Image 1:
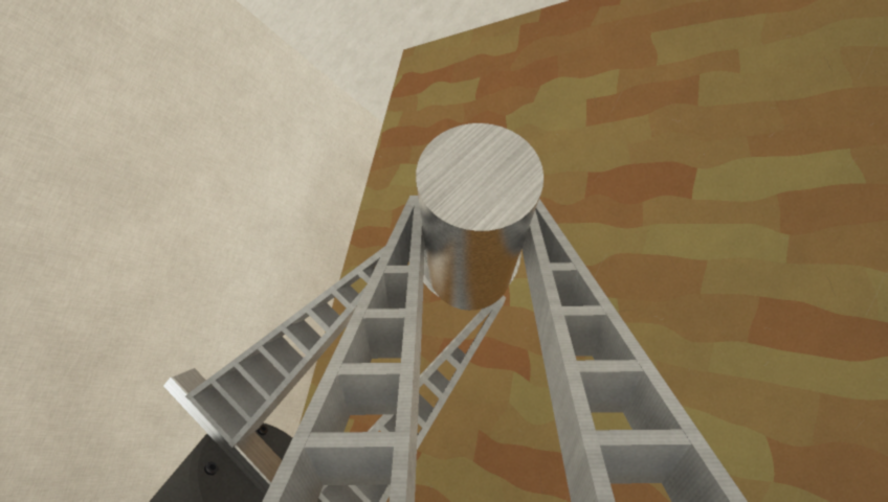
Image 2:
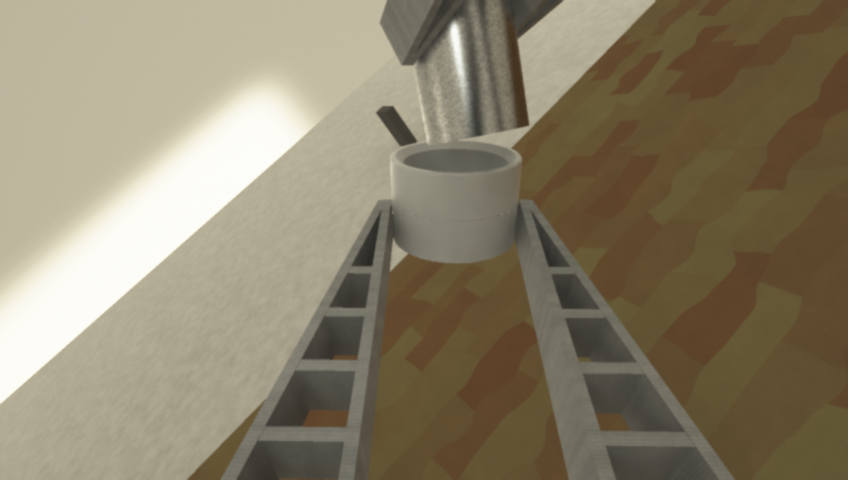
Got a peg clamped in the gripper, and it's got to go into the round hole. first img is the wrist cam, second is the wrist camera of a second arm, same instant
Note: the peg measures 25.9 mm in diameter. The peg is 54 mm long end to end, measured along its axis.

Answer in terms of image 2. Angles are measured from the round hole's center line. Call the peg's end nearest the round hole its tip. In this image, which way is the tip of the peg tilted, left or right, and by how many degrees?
Right, 11.8 degrees
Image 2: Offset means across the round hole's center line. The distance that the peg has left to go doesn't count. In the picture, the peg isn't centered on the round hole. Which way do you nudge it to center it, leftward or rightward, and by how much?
Leftward, 6 mm
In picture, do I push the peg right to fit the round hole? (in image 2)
No
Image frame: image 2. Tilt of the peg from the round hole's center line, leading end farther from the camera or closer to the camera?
Closer
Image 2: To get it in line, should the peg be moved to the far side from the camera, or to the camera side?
To the far side from the camera, 4 mm.
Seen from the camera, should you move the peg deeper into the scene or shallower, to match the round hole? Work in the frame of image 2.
Deeper
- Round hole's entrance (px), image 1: (467, 250)
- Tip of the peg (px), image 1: (469, 270)
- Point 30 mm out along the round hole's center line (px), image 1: (469, 236)
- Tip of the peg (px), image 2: (477, 135)
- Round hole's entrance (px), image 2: (455, 154)
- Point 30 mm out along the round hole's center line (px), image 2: (458, 32)
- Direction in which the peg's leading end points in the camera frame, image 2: [0.19, 0.96, 0.21]
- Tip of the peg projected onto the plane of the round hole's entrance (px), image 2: (476, 159)
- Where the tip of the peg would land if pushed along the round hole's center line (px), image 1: (469, 271)
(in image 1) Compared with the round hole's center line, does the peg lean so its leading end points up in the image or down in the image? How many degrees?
16.6° down
